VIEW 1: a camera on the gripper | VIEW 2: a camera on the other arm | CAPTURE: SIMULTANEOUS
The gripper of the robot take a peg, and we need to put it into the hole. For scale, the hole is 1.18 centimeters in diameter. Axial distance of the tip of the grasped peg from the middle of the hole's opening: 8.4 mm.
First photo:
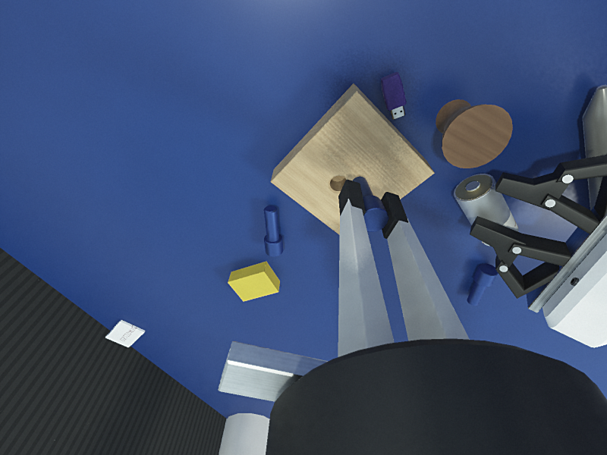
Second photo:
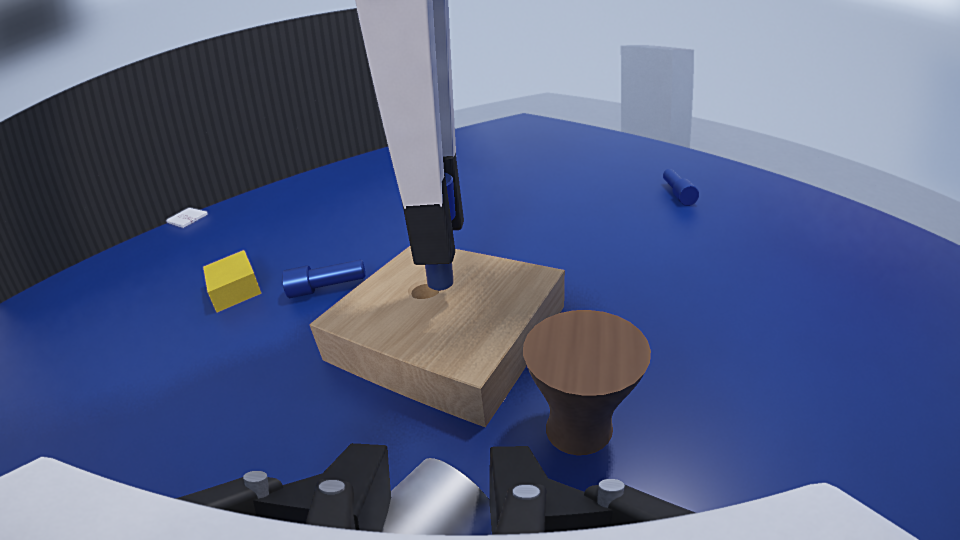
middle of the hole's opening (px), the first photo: (338, 184)
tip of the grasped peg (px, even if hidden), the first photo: (358, 183)
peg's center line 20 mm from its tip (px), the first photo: (365, 198)
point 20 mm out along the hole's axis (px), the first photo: (340, 200)
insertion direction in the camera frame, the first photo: [0.04, -0.60, 0.80]
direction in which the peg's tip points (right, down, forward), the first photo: [-0.04, -0.58, 0.82]
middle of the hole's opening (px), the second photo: (424, 289)
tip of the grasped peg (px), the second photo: (440, 284)
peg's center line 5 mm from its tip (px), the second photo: (439, 273)
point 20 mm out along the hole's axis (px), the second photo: (417, 246)
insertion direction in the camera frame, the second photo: [0.09, 0.85, 0.51]
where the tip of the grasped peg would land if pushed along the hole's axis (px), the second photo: (443, 302)
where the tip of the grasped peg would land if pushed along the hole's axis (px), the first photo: (357, 176)
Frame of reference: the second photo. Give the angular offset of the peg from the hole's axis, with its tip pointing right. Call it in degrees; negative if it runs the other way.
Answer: -2
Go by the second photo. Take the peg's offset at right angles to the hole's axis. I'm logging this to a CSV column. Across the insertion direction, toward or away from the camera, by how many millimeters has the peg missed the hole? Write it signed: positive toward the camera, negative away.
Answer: 11.6
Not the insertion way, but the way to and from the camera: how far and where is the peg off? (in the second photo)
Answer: 11.6 mm too close to the camera
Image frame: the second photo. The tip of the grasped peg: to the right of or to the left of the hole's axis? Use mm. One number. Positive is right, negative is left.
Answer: +6.5
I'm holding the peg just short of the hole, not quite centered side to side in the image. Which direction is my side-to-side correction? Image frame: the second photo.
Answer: Leftward.
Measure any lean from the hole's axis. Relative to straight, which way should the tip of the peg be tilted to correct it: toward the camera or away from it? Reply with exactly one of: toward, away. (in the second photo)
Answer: toward
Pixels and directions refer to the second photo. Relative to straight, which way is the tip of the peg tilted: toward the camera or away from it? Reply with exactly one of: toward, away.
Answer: away
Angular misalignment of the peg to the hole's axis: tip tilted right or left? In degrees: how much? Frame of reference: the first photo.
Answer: 5° left
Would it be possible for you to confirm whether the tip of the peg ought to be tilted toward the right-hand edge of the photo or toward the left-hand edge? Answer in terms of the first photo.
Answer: It ought to be tilted toward the right-hand edge.
